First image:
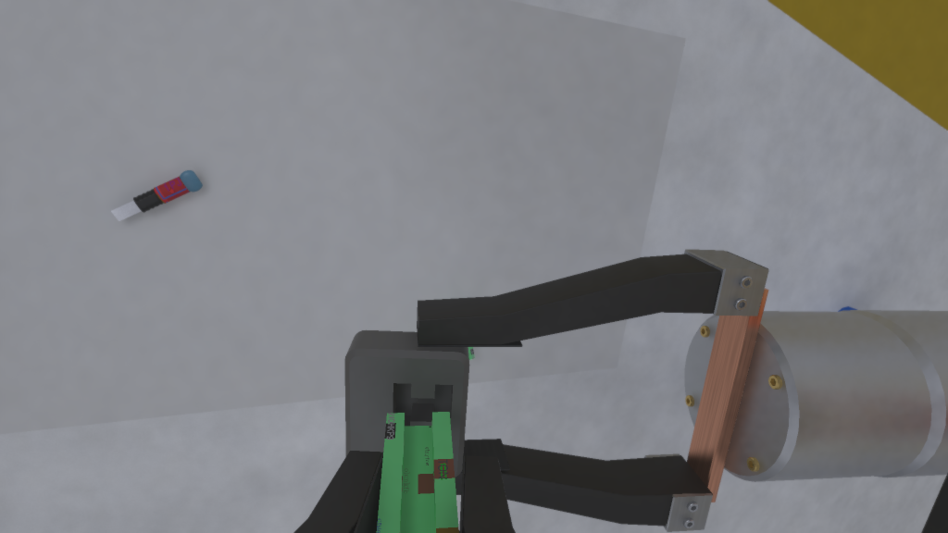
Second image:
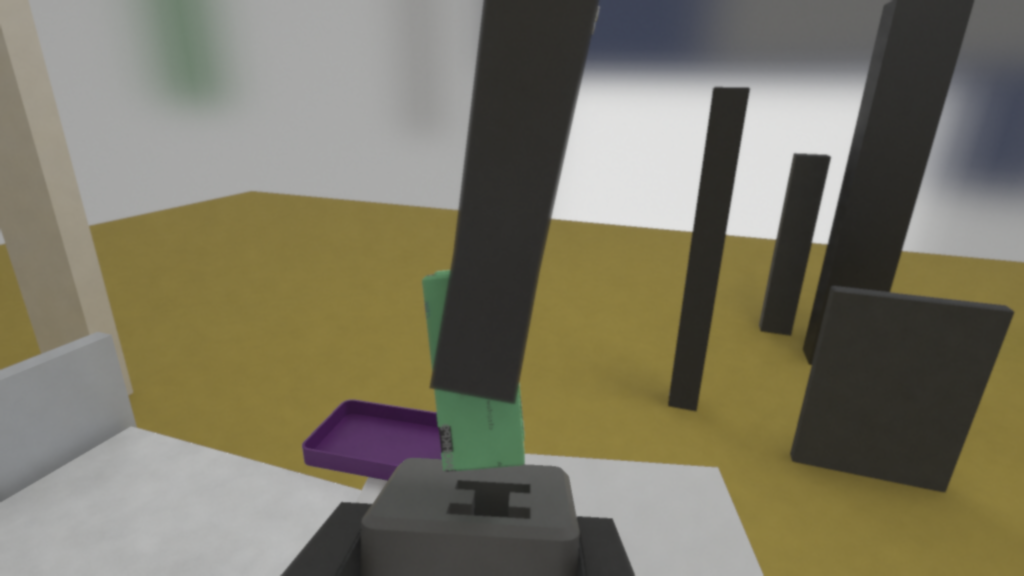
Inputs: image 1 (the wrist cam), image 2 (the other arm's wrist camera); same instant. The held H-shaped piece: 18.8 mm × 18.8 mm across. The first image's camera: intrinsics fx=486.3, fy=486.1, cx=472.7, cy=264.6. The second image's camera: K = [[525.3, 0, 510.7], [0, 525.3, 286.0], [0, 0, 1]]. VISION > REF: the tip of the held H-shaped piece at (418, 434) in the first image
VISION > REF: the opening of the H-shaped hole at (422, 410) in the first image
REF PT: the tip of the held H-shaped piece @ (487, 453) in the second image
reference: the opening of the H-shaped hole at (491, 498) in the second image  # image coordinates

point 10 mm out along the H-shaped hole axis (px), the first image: (420, 428)
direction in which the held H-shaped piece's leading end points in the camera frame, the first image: [-0.10, -0.42, 0.90]
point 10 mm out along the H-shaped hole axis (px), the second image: (493, 458)
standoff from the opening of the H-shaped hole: 10.8 mm
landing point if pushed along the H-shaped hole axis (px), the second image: (485, 496)
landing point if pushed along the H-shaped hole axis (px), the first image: (420, 414)
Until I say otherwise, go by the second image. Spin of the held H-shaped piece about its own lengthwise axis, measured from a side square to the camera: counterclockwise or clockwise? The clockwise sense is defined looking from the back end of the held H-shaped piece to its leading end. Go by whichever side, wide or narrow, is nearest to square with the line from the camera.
clockwise
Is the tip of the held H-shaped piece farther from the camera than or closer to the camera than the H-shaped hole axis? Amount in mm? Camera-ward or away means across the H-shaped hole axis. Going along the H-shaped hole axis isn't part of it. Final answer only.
0.7 mm farther
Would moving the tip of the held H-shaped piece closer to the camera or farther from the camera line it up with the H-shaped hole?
closer
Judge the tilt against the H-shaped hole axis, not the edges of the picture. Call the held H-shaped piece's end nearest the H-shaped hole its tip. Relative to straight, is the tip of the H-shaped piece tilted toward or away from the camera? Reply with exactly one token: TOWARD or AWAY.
AWAY
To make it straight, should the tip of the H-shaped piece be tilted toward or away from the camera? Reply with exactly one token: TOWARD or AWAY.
TOWARD
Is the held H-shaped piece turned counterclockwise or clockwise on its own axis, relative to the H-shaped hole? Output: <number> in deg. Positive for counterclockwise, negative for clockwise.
1
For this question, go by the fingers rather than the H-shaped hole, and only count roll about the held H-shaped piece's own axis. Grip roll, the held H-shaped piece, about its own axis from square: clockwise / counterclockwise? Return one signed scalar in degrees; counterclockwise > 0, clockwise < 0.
-1
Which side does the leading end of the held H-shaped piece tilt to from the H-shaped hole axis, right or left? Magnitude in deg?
8° right
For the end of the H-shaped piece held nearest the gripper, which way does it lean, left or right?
left
